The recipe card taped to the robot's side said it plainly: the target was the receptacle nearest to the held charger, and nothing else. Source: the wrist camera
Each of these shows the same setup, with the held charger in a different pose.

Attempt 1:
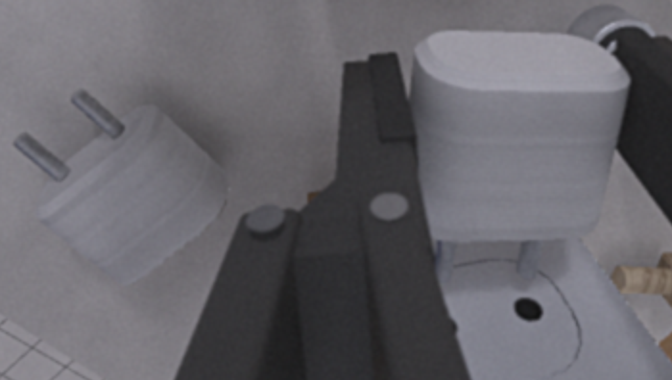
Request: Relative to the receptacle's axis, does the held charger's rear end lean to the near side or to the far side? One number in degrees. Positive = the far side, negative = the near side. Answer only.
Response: 3

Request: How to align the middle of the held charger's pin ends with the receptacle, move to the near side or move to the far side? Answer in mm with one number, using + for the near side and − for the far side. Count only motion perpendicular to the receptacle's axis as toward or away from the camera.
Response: 2.9

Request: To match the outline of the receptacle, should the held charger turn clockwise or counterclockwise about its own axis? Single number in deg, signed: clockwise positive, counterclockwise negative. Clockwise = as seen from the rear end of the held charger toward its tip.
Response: -3

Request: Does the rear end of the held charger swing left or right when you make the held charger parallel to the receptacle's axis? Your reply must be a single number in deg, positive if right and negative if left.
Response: -7

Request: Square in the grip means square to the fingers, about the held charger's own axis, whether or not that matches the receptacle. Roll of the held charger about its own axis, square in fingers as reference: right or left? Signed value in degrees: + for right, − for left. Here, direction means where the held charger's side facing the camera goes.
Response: 5

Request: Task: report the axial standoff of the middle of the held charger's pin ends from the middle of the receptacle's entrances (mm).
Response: 8.1 mm

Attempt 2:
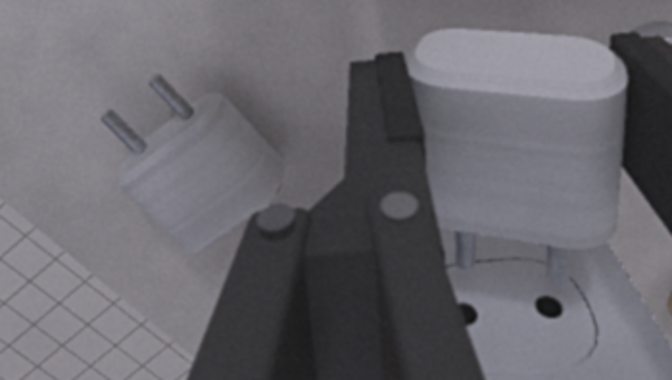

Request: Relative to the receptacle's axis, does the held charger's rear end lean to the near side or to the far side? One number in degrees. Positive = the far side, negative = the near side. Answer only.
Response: -2

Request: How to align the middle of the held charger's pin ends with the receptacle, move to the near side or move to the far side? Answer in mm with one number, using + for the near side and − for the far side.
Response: -1.8

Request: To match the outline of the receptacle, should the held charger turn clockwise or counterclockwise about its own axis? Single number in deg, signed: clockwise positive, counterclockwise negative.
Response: -20

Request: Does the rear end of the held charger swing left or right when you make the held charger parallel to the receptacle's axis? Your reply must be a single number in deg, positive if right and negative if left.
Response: 1

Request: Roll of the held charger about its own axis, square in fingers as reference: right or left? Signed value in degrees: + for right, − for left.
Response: -20

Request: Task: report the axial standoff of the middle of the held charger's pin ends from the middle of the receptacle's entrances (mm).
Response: 12.2 mm
